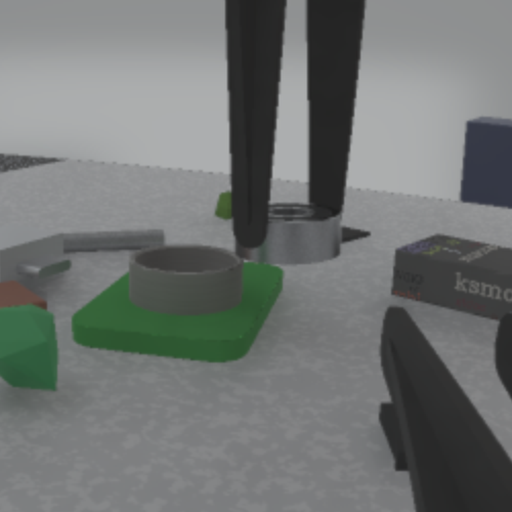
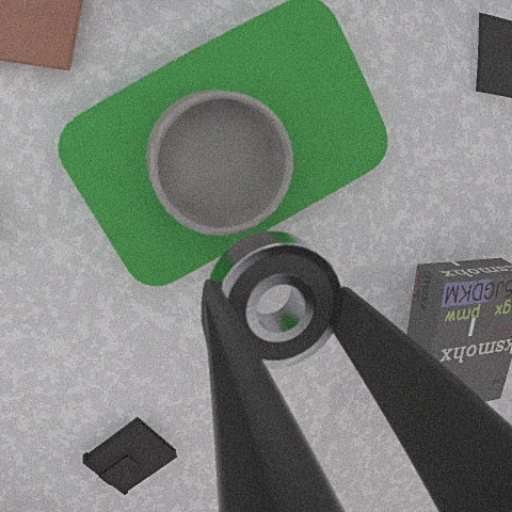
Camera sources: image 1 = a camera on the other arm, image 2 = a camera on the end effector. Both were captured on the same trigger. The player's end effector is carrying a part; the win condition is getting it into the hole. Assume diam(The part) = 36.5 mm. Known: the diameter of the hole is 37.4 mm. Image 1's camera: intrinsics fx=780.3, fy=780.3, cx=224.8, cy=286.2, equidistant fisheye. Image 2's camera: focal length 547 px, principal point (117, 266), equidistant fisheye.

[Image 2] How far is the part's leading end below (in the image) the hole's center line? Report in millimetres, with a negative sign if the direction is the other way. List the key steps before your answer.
Leading end at (268, 291), hole at (223, 165)
Gap along the axis ≈ 7.0 mm
Pushed straight in, it lands at (261, 282)
Its miss has a component of 118.3 px down in the image
Scale that way ≈ 3.32 px/mm
Offset = 118.3 / 3.32 = 35.6 mm
Final answer: 35.6
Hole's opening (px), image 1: (186, 257)
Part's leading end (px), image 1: (287, 251)
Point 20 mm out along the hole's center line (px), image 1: (187, 203)
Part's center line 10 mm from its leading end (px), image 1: (287, 223)
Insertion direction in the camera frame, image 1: [-0.03, 0.96, 0.29]
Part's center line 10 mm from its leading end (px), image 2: (277, 303)
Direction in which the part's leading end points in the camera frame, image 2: [0.00, -0.29, 0.96]
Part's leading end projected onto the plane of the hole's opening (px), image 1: (286, 271)
